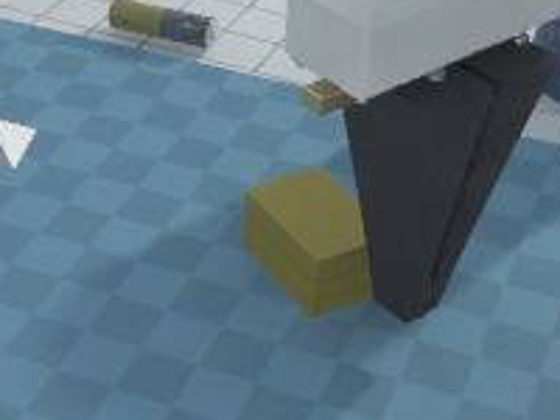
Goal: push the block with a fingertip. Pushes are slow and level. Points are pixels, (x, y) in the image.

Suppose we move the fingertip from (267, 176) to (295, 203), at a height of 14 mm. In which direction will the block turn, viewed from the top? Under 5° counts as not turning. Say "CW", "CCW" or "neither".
neither
